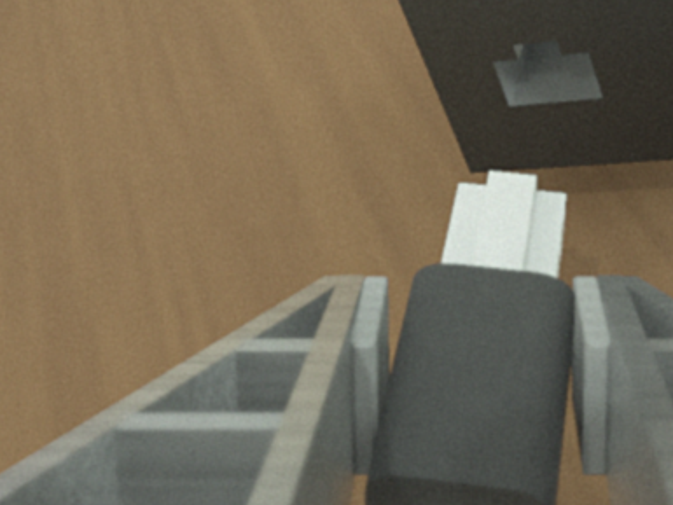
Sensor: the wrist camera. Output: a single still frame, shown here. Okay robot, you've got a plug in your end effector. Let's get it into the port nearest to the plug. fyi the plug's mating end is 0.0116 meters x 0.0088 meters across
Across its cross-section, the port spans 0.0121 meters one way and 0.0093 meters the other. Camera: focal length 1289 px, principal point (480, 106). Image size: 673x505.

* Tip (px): (511, 208)
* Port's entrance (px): (547, 79)
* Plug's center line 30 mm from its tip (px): (472, 437)
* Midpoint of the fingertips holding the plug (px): (480, 337)
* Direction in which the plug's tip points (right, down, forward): [0.14, -0.64, 0.75]
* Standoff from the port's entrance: 22.1 mm
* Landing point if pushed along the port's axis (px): (549, 80)
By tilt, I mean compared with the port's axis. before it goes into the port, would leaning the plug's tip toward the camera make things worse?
no
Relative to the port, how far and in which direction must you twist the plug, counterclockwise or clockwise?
Twist it 18° counterclockwise.
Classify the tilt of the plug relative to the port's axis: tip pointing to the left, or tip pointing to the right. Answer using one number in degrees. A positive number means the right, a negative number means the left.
-5
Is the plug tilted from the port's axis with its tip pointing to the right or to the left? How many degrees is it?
Left, 5°
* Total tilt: 5°
